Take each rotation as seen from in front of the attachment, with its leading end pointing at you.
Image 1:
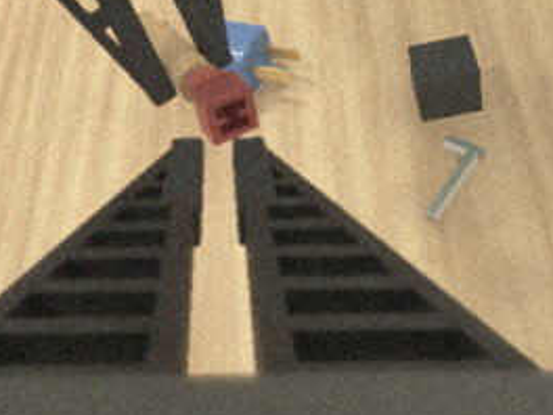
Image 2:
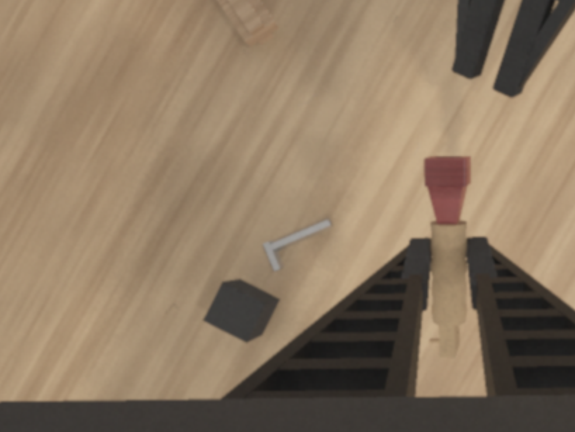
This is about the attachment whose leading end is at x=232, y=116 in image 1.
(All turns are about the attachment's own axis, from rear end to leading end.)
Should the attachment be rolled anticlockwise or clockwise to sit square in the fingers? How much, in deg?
anticlockwise, 9°

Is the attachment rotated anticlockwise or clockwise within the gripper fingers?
clockwise
